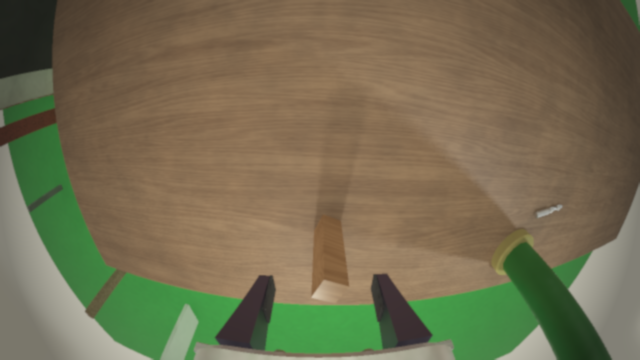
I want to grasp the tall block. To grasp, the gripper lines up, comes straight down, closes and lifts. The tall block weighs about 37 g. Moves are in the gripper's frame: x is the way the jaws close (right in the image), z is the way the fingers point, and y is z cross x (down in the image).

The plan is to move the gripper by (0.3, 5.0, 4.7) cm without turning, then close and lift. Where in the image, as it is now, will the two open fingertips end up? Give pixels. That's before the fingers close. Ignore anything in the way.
(293, 279) and (359, 278)

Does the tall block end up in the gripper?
Yes

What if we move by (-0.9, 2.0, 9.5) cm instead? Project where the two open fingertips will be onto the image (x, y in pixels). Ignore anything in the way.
(283, 222) and (343, 222)

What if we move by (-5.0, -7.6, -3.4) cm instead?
(123, 197) and (255, 200)

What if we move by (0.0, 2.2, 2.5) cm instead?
(283, 276) and (362, 275)

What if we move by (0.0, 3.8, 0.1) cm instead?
(282, 314) and (364, 313)

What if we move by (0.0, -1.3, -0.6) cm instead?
(270, 274) and (376, 273)

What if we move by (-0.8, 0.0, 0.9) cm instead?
(265, 270) and (357, 270)

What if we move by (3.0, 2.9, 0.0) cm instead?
(324, 309) and (407, 303)

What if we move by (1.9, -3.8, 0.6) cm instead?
(301, 227) and (410, 224)
